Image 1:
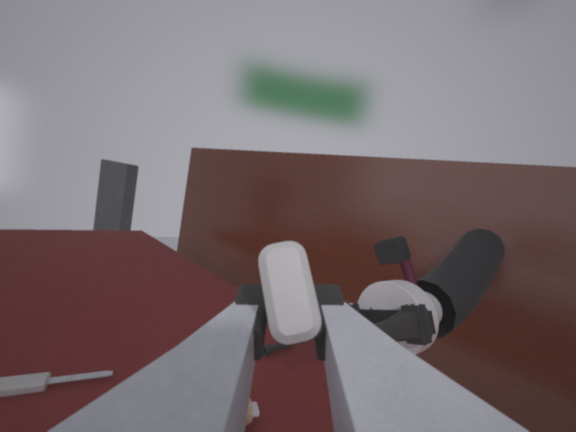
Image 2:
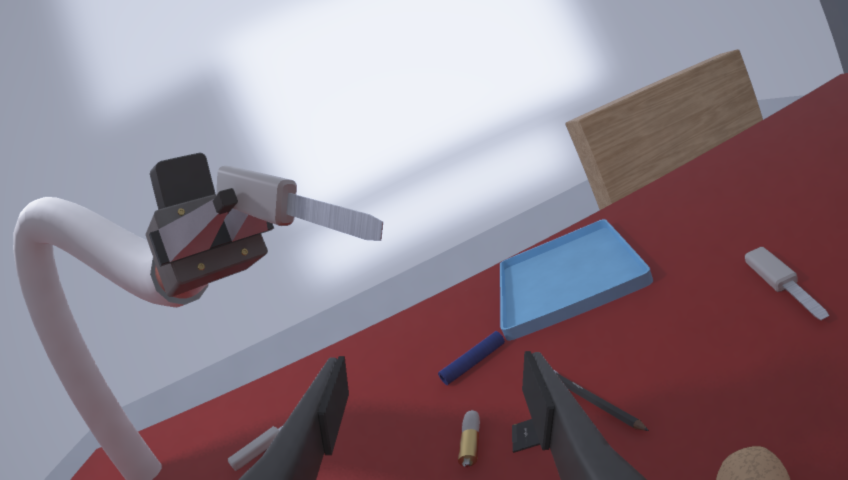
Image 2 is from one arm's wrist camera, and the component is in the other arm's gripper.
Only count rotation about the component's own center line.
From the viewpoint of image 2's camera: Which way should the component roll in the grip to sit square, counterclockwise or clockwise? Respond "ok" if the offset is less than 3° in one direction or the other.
Counterclockwise
